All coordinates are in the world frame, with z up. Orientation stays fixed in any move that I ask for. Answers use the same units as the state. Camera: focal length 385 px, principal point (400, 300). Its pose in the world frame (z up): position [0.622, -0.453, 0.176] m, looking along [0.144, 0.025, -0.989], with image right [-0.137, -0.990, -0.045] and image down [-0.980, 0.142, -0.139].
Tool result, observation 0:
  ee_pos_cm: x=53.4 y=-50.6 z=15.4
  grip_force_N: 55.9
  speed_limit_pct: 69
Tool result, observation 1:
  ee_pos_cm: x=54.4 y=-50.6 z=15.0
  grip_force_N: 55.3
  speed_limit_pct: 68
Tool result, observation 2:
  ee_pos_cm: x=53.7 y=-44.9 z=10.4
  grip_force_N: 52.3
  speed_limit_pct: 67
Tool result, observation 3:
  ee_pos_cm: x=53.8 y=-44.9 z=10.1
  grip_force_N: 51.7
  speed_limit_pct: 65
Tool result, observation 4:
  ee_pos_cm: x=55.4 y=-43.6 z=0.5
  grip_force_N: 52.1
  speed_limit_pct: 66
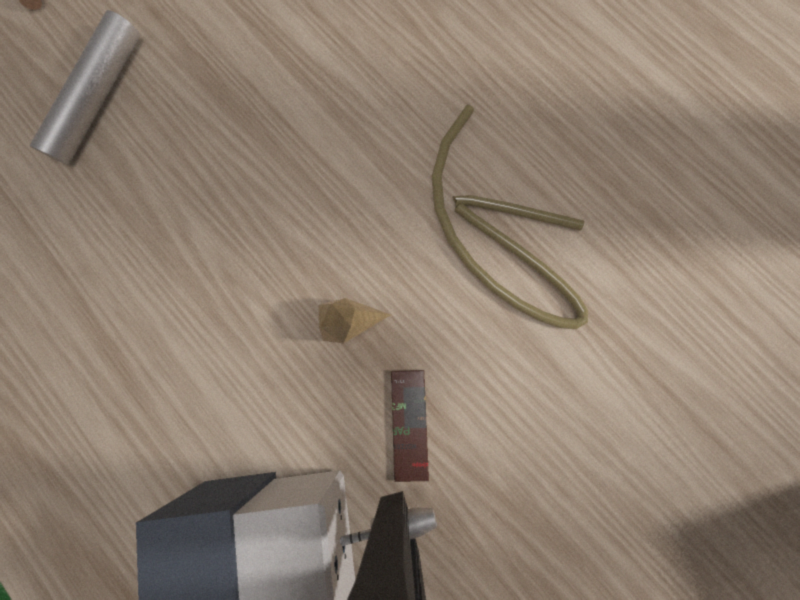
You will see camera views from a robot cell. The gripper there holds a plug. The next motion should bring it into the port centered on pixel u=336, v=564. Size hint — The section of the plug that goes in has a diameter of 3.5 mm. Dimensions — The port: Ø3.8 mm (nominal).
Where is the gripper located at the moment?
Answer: x=55.4 y=-43.6 z=0.5
